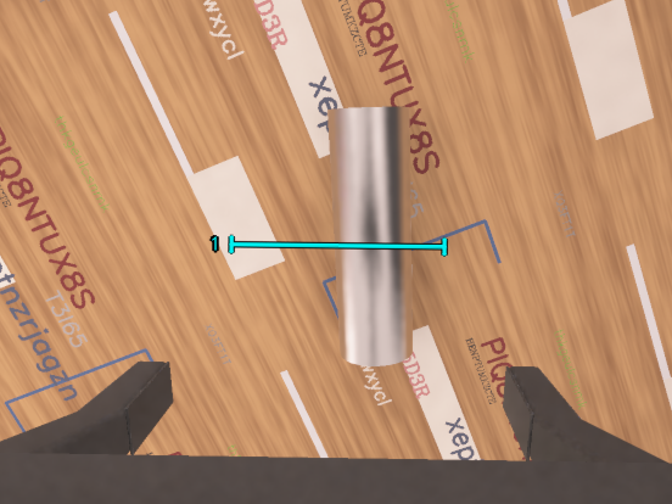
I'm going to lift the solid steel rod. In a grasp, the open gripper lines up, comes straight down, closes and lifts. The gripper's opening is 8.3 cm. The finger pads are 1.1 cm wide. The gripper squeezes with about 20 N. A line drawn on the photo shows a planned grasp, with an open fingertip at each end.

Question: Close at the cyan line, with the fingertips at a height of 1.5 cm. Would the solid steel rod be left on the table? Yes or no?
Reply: No
